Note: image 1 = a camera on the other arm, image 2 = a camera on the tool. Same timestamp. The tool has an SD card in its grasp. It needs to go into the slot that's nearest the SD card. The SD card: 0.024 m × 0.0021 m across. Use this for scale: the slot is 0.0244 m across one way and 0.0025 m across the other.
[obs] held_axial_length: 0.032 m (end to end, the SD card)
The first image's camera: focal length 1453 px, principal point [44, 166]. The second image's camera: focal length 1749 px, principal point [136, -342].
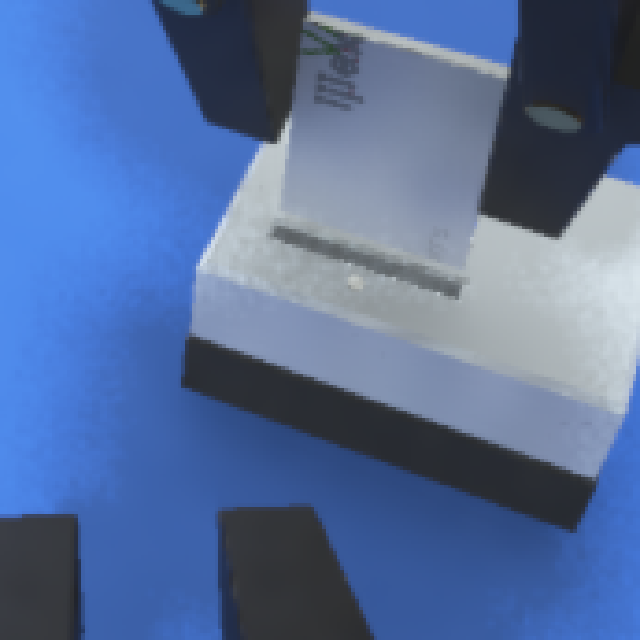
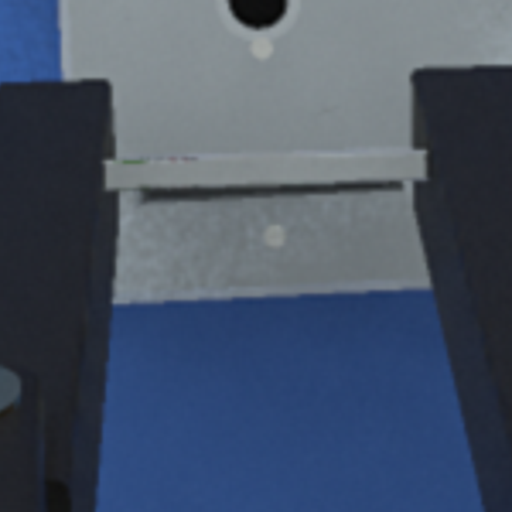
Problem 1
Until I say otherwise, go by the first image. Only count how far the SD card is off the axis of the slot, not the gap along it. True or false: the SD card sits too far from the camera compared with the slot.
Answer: True
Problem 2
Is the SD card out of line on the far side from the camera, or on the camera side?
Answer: On the far side from the camera, 1.8 mm.
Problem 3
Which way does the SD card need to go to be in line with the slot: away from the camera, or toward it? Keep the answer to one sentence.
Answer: It needs to go toward the camera.
